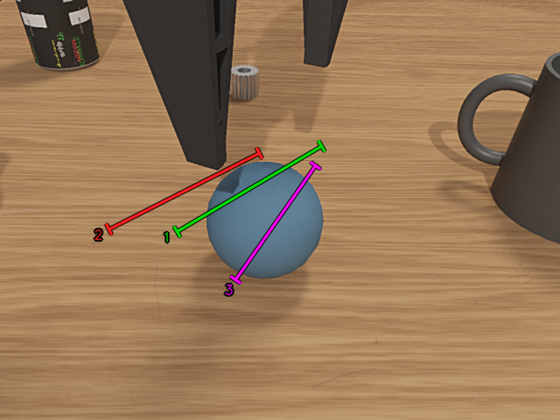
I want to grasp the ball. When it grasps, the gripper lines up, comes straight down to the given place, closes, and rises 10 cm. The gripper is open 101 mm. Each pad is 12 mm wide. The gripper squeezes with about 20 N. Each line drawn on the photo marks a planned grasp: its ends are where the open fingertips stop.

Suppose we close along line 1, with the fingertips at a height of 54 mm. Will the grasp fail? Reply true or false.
true
